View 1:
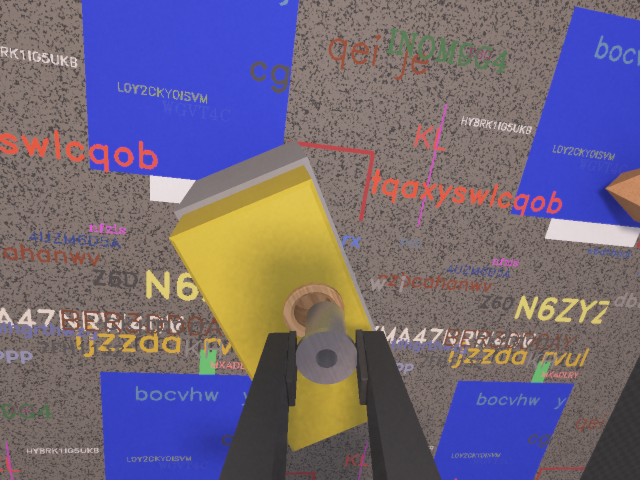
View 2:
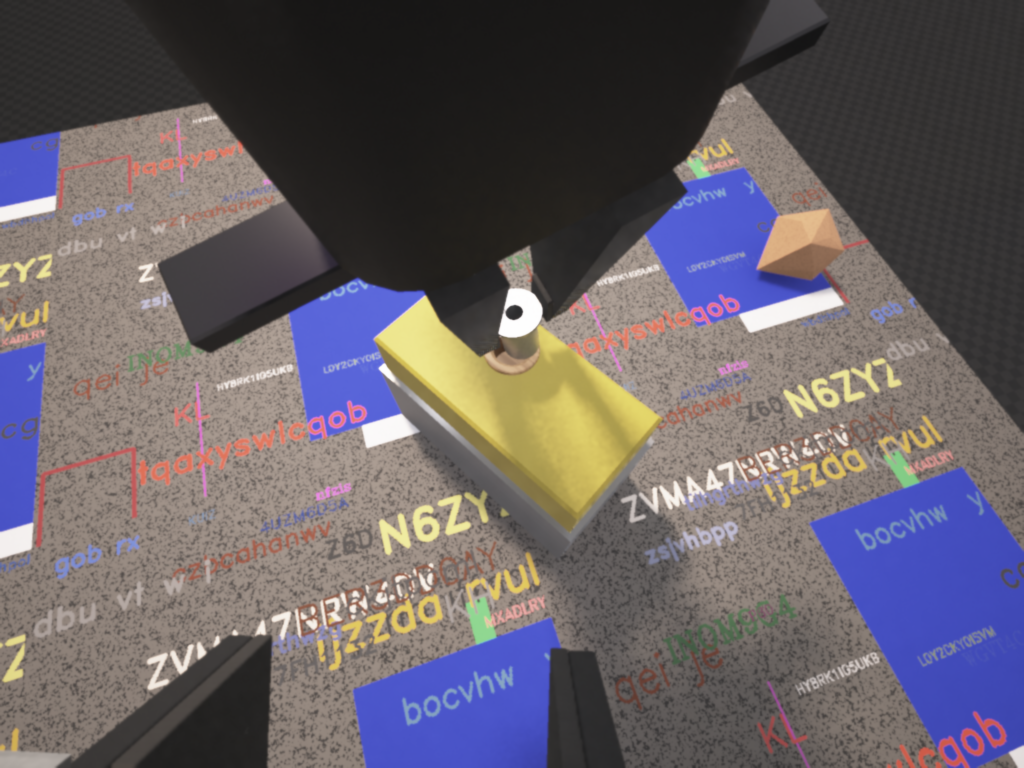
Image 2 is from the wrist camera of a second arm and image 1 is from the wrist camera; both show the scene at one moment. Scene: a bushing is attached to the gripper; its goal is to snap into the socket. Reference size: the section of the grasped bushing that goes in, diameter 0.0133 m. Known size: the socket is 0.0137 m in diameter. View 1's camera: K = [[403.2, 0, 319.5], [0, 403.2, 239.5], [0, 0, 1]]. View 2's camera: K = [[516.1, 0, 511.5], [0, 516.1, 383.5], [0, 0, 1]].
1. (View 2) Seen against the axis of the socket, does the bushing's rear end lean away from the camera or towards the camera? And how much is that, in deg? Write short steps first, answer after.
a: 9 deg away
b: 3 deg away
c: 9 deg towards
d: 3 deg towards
Tip at x=521, y=343
20 mm back along its center line: x=514, y=315
If it were straight, that would be at x=523, y=312
The difference has a component of 2.4 px towards the camera
At about 2.54 px/mm, that's 2.4 / 2.54 = 0.9 mm
Its rear end leans asin(0.9 / 20) = 3° that way, so its tip points away from the camera
Answer: d

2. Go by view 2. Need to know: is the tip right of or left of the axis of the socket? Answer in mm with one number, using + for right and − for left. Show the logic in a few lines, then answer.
Tip at x=521, y=343, socket at x=511, y=347
Gap along the axis ≈ 2.1 mm
Pushed straight in, it lands at x=521, y=346
Its miss has a component of 10.0 px right
Scale that way ≈ 2.71 px/mm
Offset = 10.0 / 2.71 = 3.7 mm
Answer: 3.7

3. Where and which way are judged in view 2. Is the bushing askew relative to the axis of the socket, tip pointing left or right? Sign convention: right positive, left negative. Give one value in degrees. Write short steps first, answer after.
Tip at x=521, y=343
20 mm back along its center line: x=514, y=315
If it were straight, that would be at x=523, y=312
The difference has a component of 8.0 px left
At about 3.02 px/mm, that's 8.0 / 3.02 = 2.6 mm
Its rear end leans asin(2.6 / 20) = 7° that way, so its tip points right
Answer: 7

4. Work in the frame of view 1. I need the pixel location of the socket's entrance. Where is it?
x=314, y=313

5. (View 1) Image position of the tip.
x=325, y=318

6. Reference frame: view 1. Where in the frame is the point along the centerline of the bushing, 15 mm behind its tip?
x=326, y=344

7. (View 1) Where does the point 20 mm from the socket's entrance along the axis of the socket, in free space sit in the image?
x=322, y=348

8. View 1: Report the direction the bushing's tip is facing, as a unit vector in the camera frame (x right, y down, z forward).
[0.00, -0.34, 0.94]

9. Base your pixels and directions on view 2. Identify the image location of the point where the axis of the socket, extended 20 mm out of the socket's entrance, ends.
x=511, y=317

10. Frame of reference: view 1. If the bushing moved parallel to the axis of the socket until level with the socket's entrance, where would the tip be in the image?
x=324, y=315
